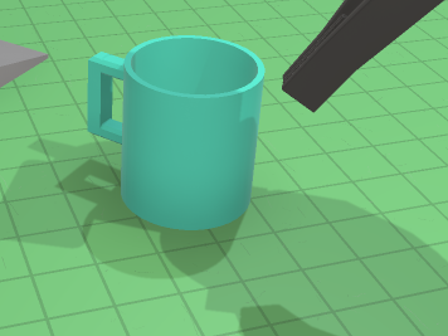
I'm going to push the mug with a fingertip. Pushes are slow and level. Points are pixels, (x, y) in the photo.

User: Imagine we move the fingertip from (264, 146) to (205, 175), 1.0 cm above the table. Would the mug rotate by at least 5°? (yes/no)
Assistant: yes
